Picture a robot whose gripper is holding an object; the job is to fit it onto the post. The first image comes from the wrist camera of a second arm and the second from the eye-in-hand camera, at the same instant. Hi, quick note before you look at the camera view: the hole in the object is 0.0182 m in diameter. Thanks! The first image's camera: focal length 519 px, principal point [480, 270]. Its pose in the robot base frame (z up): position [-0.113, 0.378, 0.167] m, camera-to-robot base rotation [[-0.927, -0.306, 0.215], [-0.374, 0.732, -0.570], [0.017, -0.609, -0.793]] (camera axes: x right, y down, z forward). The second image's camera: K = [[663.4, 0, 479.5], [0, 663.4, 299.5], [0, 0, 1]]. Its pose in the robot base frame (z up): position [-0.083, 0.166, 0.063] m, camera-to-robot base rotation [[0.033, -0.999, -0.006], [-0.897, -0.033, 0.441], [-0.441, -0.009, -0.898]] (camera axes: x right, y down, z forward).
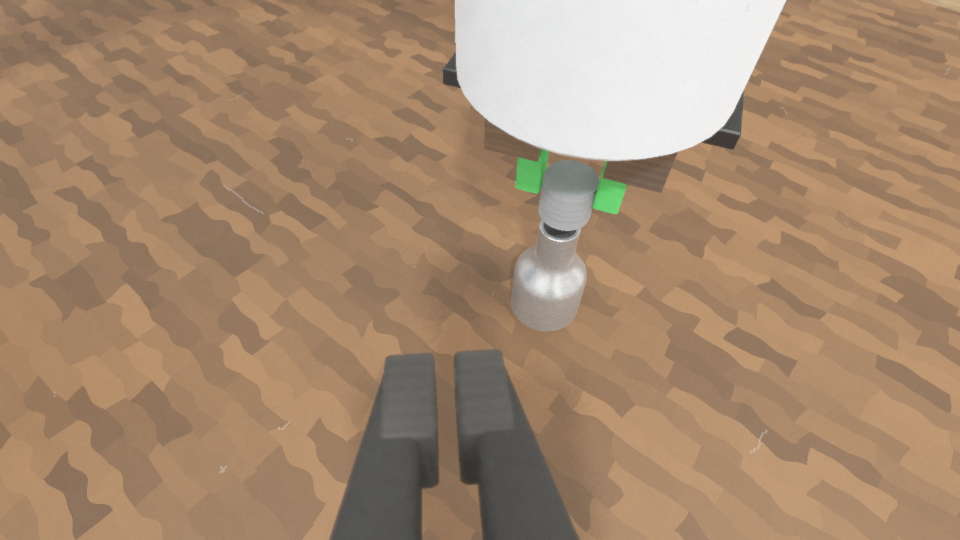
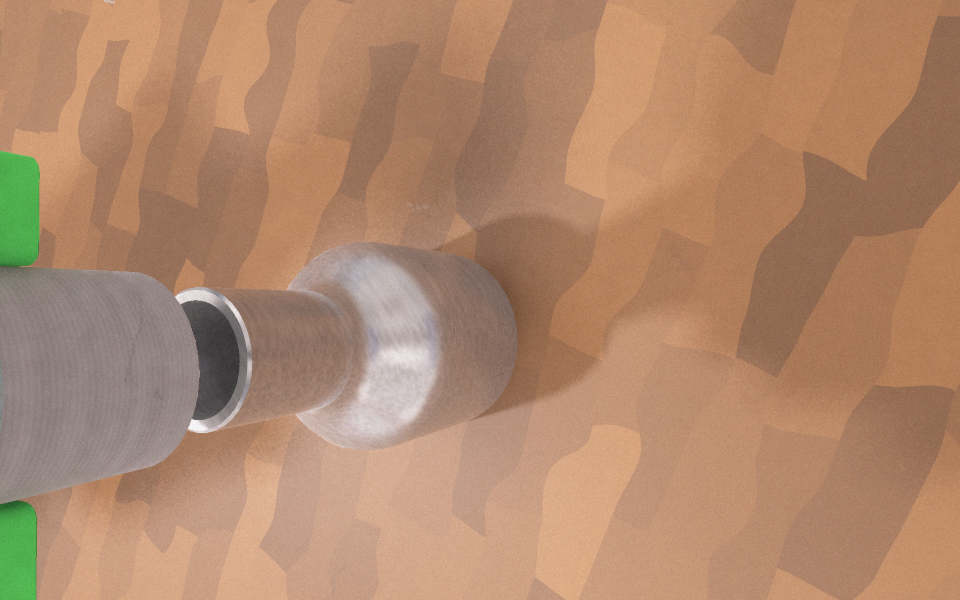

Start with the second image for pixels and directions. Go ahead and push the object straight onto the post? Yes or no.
Yes. It's lined up and straight, so slide it straight on.
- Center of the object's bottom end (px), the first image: [564, 212]
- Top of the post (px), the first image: [560, 225]
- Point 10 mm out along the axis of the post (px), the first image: [563, 208]
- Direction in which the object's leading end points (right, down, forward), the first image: [-0.02, 0.61, 0.79]
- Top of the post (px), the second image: [195, 360]
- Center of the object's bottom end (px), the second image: [131, 369]
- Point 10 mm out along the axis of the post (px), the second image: [115, 366]
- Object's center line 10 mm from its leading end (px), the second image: [32, 379]
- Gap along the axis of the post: 8 mm
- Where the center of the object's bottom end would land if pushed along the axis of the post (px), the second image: [195, 363]
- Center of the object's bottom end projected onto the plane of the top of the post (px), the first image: [561, 225]
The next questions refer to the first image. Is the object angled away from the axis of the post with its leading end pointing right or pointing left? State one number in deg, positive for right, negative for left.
0
